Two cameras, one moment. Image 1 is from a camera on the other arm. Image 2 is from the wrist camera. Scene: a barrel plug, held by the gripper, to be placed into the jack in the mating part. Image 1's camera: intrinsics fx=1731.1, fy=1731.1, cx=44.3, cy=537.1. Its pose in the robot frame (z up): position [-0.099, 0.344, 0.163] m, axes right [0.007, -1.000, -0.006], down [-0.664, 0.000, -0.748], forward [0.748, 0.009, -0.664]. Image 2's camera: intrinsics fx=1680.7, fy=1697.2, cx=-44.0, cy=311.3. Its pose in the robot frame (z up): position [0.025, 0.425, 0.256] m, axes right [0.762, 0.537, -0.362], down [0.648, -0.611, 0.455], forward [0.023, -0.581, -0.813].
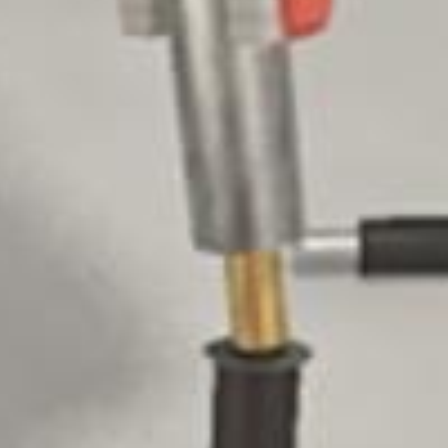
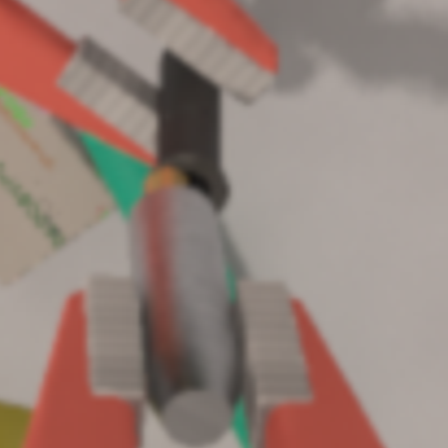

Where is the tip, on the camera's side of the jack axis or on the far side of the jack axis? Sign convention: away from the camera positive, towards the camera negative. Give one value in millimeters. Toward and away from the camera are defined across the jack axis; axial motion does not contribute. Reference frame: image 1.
-3.3

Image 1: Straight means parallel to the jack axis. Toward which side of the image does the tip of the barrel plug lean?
Right

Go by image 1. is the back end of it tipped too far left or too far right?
left
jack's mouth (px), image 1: x=258, y=351
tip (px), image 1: x=261, y=346
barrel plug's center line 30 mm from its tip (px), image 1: x=228, y=33
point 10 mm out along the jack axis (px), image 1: x=262, y=253
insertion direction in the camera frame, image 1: [0.00, 0.91, 0.42]
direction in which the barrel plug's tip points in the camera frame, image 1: [0.15, 0.90, 0.41]
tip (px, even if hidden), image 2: x=166, y=184
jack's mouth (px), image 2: x=186, y=190
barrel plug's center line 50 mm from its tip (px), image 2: x=196, y=412
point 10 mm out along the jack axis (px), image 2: x=185, y=236
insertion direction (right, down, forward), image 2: [0.12, -0.63, 0.77]
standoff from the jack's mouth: 1.6 mm
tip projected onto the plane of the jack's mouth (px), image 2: x=166, y=177
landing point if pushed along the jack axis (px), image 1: x=260, y=362

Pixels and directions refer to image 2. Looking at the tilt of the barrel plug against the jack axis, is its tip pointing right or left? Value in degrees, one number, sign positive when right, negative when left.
-5

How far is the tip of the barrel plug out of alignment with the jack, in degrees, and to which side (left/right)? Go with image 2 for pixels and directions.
5 degrees, left

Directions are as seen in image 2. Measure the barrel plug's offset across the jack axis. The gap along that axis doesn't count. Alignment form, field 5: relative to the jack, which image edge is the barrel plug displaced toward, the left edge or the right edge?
Left edge

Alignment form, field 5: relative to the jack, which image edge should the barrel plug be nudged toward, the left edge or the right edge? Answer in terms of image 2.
Right edge
